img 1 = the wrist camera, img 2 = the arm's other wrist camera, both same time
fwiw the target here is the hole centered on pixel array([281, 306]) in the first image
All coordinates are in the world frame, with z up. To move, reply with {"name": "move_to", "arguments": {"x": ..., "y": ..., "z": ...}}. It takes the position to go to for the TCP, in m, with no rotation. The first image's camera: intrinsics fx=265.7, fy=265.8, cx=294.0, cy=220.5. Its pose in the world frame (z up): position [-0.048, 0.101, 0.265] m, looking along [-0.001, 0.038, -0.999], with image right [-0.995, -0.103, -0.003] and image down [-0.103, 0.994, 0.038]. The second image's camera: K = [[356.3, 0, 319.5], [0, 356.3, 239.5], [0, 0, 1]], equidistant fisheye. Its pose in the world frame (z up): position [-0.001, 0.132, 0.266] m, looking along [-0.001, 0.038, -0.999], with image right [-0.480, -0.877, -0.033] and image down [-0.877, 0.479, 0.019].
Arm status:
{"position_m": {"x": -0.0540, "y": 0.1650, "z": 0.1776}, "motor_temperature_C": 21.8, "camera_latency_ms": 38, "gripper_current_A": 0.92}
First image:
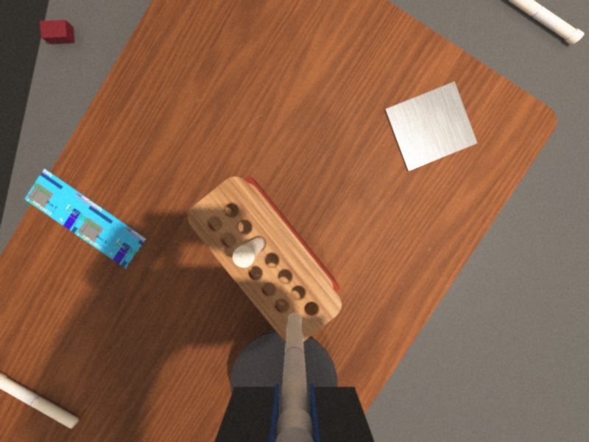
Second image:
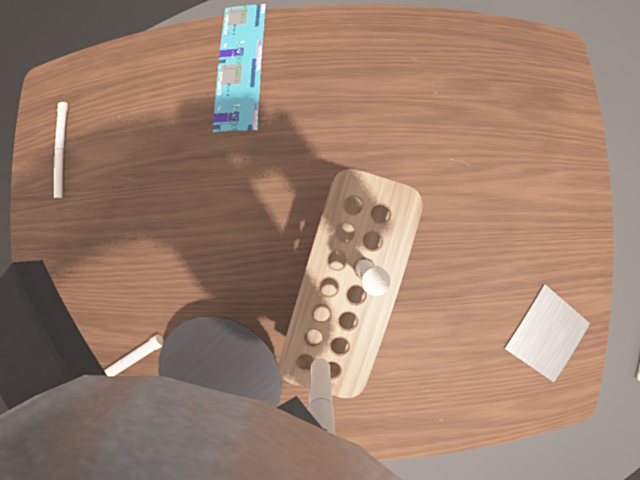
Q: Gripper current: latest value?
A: 0.92 A
